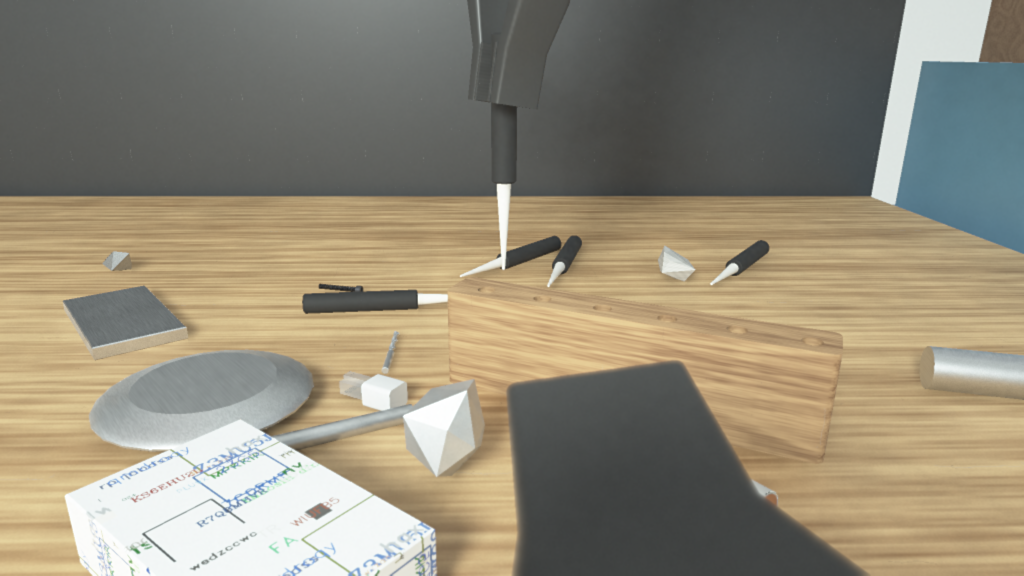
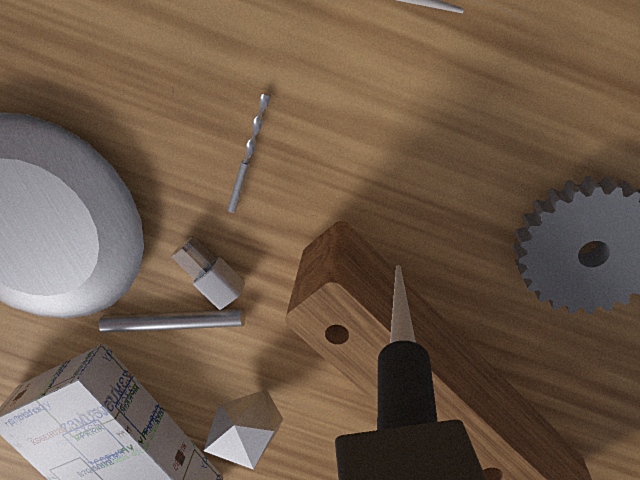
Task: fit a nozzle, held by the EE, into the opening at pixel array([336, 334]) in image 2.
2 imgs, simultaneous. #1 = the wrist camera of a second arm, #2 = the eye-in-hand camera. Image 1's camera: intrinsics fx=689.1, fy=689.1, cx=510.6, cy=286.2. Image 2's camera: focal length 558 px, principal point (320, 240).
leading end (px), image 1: (503, 269)
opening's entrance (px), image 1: (486, 289)
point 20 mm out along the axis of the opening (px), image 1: (486, 251)
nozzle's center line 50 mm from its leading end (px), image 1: (503, 179)
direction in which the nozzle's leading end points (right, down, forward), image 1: [-0.01, 0.95, 0.32]
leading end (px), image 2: (398, 267)
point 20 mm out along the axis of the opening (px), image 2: (332, 370)
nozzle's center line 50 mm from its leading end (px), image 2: (403, 363)
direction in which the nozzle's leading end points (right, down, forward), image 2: [0.10, -0.45, 0.89]
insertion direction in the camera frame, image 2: [0.10, -0.45, 0.89]
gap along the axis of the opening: 0 mm
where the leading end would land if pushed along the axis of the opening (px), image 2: (398, 266)
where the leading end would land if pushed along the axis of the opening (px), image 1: (503, 269)
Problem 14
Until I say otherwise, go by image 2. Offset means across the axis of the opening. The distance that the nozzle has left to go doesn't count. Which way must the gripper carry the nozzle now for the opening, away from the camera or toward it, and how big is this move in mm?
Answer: Away from the camera, 29 mm.
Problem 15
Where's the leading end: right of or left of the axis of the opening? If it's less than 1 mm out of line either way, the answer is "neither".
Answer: right
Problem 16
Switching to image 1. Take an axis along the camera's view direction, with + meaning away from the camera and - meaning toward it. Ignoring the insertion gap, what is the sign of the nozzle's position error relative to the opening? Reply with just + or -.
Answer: +
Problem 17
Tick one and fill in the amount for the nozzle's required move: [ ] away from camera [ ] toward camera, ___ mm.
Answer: Toward camera, 35 mm
